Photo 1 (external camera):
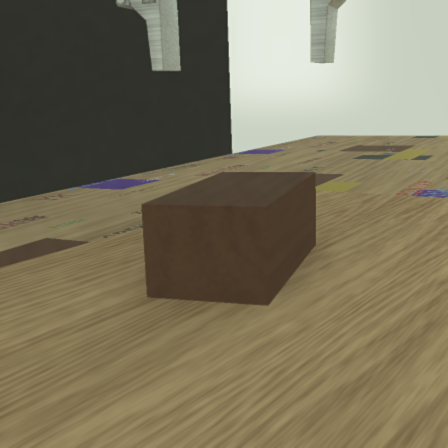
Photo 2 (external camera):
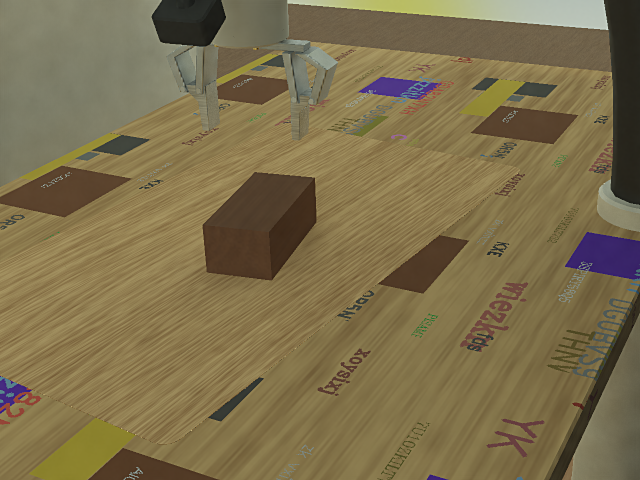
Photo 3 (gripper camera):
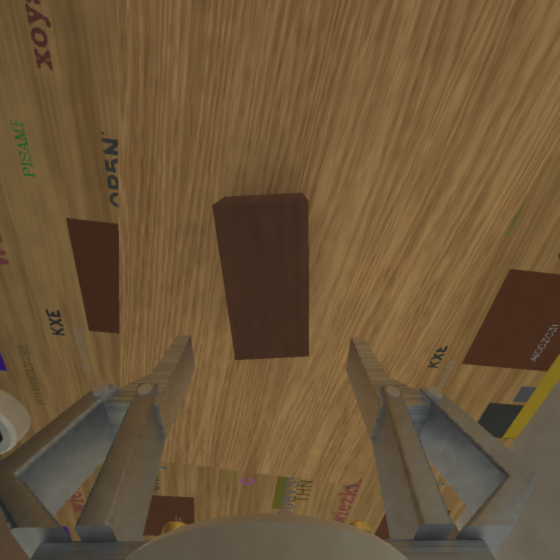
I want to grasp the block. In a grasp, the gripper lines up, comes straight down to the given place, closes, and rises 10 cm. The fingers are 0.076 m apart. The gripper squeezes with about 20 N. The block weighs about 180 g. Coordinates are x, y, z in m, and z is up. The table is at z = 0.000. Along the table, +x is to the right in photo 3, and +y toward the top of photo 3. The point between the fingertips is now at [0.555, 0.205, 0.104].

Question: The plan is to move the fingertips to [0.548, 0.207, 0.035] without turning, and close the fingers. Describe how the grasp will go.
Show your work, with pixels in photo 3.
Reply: Open fingertips: [210, 287] and [316, 289]
Their height above the table: 0.035 m
Way in: clear.
The fingers overlap it by 0.008 m from their tips.
Width at the pads: 0.058 m
Once gripped, the pads press on it head-on.
Weight: about 180 g
Center of mass: [267, 278], 0.002 m horizontally from the middle of where it's gripped
The pads can hold that.
Answer: It's held firmly, and lifts cleanly.

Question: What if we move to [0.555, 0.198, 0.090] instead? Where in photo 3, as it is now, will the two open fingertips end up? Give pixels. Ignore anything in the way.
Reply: [201, 346] and [340, 347]

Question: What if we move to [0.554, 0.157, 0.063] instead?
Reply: [217, 368] and [325, 369]

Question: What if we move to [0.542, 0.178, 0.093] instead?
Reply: [181, 377] and [315, 378]

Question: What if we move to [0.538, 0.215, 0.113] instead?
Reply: [145, 348] and [318, 350]
